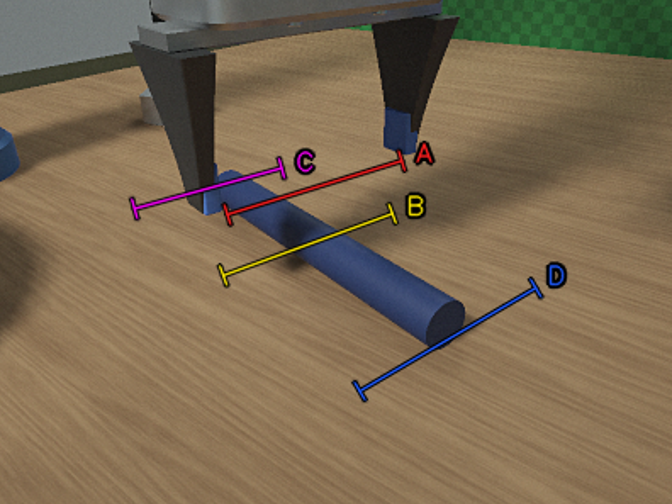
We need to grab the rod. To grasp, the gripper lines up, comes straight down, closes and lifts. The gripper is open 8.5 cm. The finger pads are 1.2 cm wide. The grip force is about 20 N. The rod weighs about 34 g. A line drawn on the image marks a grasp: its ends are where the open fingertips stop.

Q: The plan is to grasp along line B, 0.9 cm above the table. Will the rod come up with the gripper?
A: Yes.
